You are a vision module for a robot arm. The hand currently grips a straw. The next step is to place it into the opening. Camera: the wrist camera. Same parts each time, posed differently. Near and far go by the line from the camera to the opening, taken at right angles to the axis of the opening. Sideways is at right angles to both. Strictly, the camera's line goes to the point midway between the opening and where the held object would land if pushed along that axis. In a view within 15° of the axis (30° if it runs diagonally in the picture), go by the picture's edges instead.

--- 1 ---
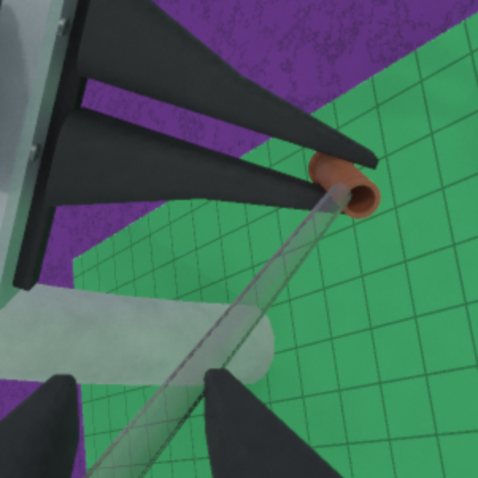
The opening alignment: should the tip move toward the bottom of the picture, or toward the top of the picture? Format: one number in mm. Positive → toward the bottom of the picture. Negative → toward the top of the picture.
2

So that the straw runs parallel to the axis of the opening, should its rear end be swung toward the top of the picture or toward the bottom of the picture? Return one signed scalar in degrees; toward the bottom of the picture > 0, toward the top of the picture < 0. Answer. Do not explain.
-2.2

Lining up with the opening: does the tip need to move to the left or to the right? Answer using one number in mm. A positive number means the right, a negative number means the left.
6

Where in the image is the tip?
(340, 194)

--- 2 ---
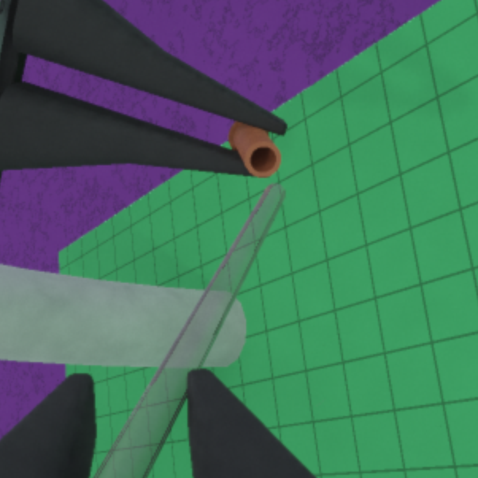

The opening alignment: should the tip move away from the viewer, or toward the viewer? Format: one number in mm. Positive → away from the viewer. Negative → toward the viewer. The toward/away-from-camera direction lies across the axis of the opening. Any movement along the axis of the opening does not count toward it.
-3

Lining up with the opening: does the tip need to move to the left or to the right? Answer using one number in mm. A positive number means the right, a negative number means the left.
2

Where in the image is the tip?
(275, 193)

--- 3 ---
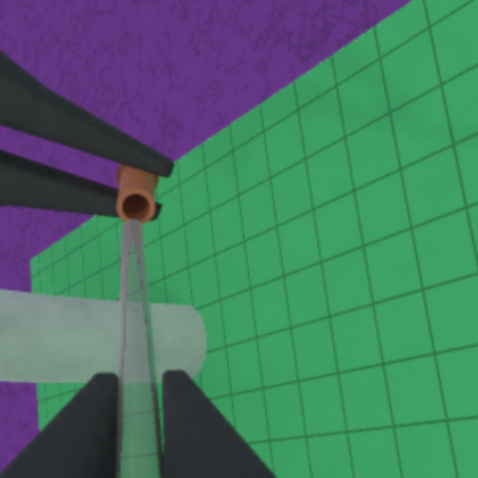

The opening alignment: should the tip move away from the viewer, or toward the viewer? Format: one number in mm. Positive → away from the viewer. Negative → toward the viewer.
-5

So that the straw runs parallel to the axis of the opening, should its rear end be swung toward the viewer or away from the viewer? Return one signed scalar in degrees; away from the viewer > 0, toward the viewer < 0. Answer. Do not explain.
5.1

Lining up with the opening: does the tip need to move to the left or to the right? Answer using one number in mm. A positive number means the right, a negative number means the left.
1

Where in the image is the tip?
(132, 229)

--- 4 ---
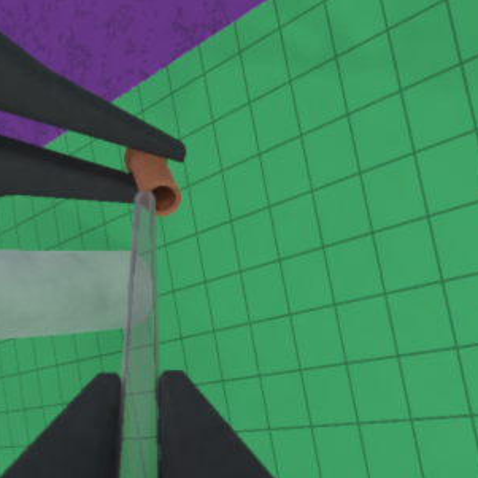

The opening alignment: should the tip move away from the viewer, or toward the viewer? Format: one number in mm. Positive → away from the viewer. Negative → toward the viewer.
2

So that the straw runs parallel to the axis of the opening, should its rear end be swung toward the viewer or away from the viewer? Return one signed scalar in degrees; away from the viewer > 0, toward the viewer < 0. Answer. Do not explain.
8.4

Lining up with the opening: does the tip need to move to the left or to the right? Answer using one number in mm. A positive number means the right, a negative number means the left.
4

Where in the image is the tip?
(144, 200)

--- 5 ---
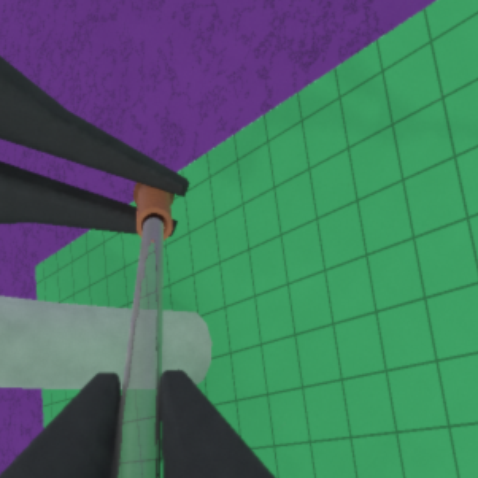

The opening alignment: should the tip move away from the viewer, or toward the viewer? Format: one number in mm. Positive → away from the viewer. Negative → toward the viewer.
3

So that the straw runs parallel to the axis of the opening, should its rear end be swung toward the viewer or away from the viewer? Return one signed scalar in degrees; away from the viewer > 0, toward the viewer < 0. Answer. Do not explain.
4.6

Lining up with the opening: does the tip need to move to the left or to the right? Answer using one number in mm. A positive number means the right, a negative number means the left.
0

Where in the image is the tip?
(153, 228)

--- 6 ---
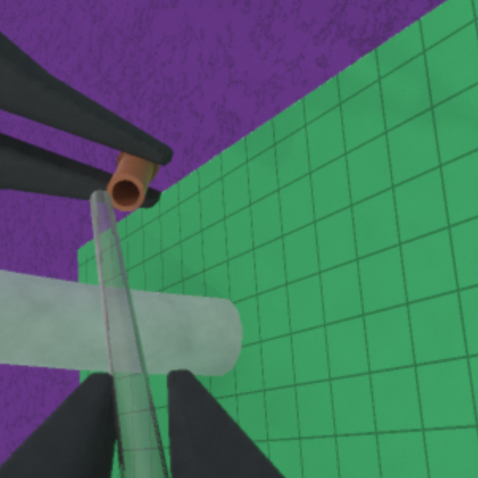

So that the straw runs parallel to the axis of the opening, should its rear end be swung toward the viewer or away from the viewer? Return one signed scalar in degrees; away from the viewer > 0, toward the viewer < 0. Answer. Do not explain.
5.4

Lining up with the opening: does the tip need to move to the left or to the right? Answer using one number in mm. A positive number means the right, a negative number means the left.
5

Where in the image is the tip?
(100, 200)

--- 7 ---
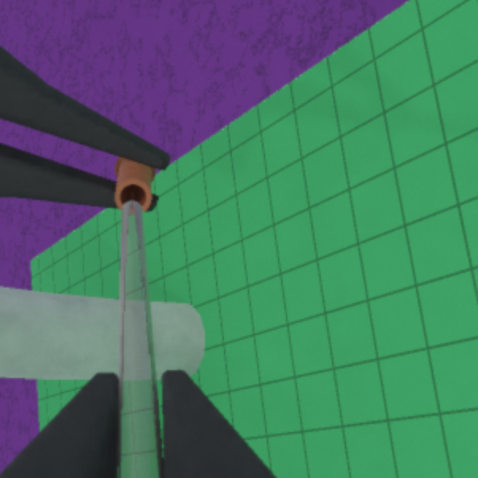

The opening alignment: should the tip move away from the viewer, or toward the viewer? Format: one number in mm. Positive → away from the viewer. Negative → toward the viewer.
0

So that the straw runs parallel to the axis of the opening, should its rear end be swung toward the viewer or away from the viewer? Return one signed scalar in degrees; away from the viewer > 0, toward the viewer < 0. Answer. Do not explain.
1.8

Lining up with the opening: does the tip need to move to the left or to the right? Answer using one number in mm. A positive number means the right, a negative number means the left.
0

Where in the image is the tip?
(132, 211)

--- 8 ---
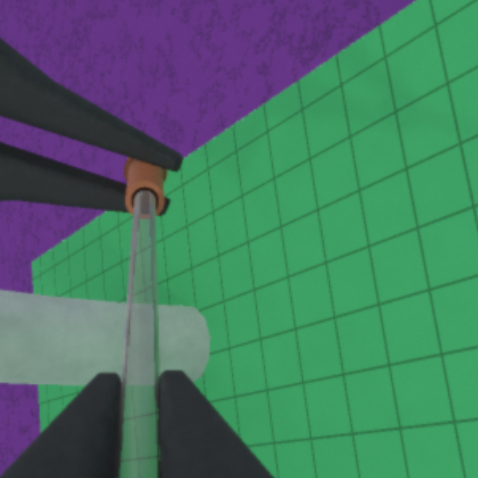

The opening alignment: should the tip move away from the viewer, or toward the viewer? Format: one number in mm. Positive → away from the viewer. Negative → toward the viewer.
0

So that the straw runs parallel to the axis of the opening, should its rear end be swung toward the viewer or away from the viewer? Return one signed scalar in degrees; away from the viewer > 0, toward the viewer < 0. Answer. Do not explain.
0.0

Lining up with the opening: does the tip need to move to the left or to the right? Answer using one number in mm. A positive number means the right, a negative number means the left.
0

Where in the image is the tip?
(144, 200)
